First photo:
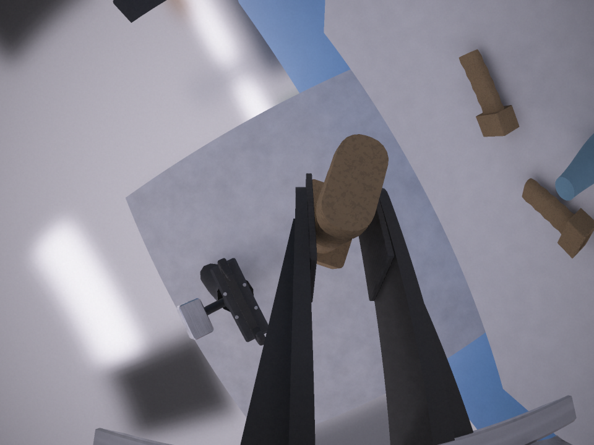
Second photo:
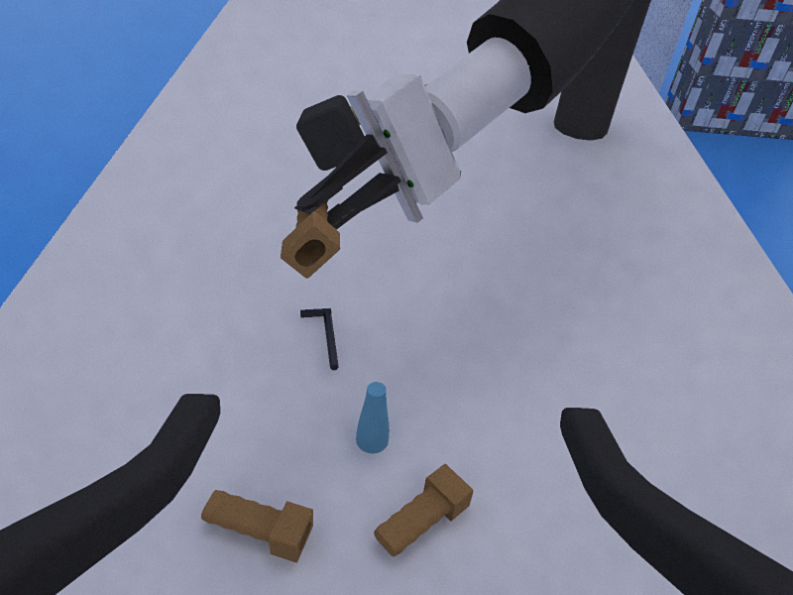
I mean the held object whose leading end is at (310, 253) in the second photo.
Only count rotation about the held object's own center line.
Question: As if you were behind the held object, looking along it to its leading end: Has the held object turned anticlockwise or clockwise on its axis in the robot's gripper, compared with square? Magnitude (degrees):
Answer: 19° clockwise
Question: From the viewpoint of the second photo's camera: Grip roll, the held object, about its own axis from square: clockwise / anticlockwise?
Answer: Anticlockwise
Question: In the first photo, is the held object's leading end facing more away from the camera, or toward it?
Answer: Away
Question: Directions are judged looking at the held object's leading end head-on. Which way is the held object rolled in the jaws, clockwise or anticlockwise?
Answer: Anticlockwise
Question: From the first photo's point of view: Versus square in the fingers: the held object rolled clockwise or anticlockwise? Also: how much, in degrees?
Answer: 19° clockwise
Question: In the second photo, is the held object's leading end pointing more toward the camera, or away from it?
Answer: Toward
